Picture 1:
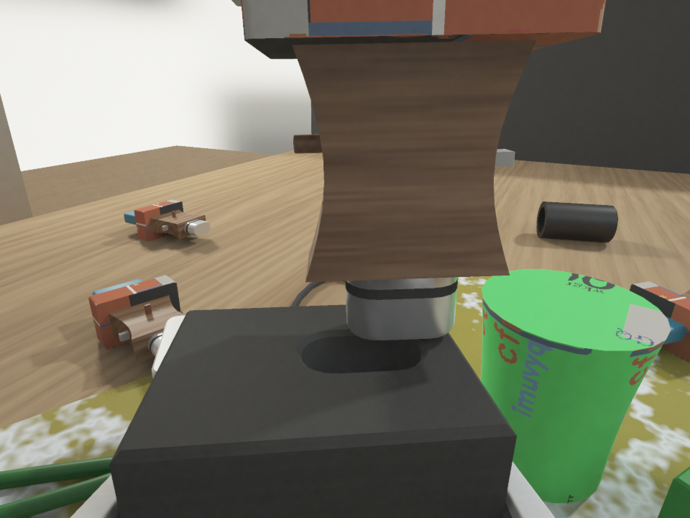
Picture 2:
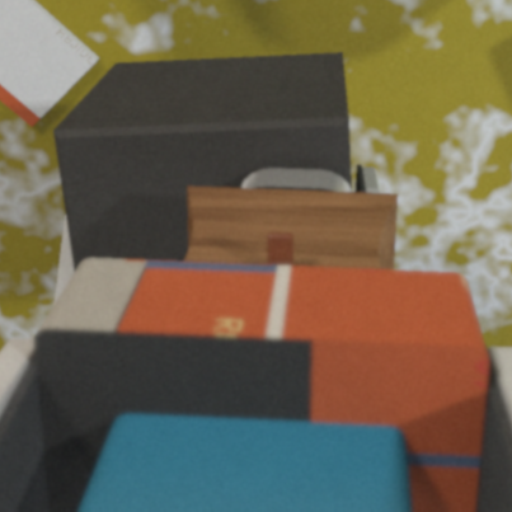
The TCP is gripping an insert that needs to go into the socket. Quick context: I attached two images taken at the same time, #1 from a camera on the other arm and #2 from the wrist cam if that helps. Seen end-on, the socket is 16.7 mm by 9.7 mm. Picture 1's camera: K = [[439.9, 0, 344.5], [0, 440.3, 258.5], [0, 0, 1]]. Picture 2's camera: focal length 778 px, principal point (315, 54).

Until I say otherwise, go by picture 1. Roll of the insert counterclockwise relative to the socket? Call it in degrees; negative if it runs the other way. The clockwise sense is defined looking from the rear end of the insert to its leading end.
-4
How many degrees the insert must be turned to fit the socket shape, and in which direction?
4° counterclockwise
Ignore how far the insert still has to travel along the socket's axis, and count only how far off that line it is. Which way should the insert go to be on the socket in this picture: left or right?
left
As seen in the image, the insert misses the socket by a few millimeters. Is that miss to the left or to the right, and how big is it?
To the right, 5.2 mm
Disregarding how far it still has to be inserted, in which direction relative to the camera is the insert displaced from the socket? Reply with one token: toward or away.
away
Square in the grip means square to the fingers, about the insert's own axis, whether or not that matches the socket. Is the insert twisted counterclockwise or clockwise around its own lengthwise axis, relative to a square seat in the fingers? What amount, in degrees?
0°
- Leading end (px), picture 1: (400, 325)
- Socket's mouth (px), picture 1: (361, 348)
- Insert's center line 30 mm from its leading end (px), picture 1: (405, 109)
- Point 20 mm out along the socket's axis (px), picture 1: (365, 205)
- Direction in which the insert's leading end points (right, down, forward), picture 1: [0.02, 0.94, 0.34]
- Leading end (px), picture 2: (296, 196)
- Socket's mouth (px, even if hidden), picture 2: (254, 222)
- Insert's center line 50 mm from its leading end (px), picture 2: (254, 486)
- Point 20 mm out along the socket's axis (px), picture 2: (239, 304)
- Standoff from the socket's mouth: 0.0011 m
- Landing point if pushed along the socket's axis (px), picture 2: (296, 193)
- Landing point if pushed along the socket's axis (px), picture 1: (399, 331)
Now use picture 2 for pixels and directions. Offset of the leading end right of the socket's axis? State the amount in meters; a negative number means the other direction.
+0.0054
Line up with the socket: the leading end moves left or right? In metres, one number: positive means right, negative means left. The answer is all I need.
-0.0054
